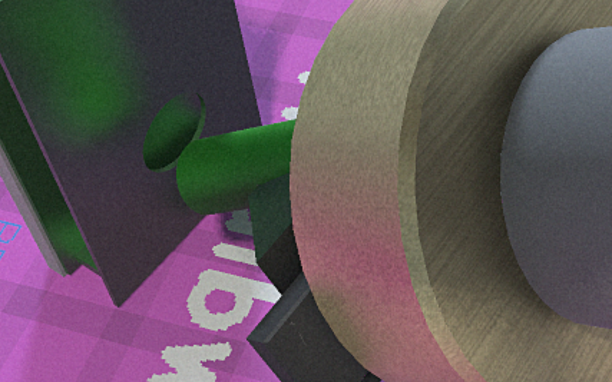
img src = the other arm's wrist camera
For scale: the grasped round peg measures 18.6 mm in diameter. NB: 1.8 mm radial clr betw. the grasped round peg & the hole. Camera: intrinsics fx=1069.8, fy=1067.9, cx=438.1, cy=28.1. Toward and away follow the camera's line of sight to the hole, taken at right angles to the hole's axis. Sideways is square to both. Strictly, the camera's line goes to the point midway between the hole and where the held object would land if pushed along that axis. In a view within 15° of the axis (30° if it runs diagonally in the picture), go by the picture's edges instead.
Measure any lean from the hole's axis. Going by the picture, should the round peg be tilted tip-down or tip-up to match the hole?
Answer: tip-up
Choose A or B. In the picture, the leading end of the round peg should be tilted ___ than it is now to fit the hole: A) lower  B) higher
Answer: B
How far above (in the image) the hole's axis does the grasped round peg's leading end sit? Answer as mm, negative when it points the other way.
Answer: -5.8
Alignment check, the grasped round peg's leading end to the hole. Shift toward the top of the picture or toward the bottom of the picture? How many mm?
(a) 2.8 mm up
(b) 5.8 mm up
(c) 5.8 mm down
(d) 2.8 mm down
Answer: b
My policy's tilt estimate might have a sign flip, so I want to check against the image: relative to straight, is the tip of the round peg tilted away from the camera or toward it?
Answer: The tip is tilted away from the camera.
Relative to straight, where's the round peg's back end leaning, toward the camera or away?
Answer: It's leaning toward the camera.
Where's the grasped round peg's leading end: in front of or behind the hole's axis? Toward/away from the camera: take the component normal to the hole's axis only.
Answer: In front
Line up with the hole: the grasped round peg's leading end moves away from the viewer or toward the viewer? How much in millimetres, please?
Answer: 2.2 mm away
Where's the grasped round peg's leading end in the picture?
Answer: (205, 176)
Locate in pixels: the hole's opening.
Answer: (175, 132)
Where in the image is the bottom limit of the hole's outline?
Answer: (151, 170)
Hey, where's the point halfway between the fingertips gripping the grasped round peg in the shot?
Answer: (299, 168)
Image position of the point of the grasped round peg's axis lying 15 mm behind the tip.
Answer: (250, 168)
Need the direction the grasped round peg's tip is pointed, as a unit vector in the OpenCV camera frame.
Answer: [-0.81, 0.20, 0.54]
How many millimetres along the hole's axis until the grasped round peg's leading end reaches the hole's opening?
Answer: 15.5 mm
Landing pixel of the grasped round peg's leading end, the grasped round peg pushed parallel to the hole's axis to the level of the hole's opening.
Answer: (158, 149)
